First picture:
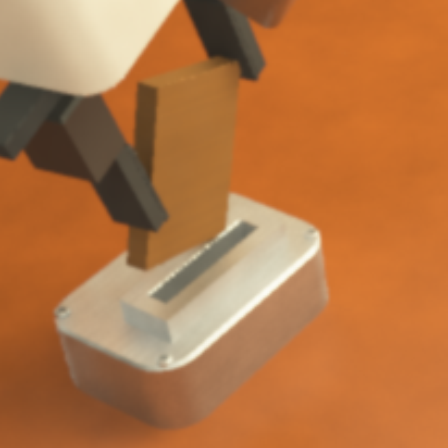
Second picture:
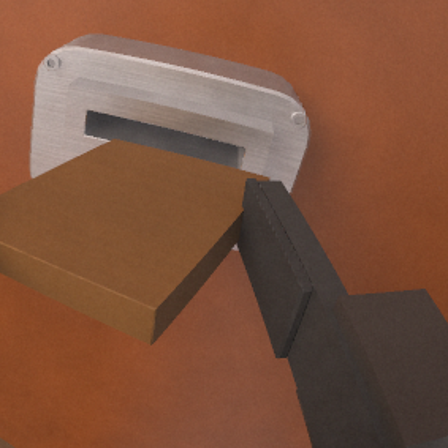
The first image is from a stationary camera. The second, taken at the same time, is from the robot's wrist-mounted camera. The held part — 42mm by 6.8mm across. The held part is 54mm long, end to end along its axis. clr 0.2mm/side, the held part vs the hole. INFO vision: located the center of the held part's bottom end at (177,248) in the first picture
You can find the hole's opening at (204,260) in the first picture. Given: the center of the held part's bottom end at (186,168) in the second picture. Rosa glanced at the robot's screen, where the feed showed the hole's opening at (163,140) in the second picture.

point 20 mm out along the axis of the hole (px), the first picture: (193,207)
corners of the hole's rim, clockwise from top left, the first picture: (147,295), (240,219), (258,227), (165,303)
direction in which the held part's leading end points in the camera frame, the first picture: [-0.16, 0.89, 0.42]
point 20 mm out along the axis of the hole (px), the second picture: (151,173)
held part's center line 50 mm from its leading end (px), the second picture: (54,263)
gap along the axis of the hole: 9.0 mm
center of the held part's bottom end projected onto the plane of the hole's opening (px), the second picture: (189,154)
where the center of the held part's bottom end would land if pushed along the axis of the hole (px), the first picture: (183,271)
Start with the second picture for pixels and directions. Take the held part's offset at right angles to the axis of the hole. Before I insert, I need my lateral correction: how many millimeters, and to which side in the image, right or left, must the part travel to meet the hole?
7.5 mm, left
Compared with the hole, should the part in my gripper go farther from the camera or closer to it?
It should go closer to the camera.
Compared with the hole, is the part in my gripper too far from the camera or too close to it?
It's too far from the camera.
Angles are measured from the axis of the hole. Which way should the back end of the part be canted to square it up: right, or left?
It should be canted right.
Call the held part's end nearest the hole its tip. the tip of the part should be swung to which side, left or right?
left
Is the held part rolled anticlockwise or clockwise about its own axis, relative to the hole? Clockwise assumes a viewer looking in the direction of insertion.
anticlockwise
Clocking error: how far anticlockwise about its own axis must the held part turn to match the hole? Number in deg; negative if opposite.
-9
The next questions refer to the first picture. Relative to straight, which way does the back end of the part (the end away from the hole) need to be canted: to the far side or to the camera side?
Camera side
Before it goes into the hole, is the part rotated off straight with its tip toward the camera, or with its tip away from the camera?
It's rotated with its tip toward the camera.
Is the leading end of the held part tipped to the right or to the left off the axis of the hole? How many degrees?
left, 15°
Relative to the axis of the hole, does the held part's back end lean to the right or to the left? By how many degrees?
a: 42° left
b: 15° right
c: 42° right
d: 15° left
b
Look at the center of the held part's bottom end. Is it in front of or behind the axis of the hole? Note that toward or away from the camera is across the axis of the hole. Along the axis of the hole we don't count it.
in front
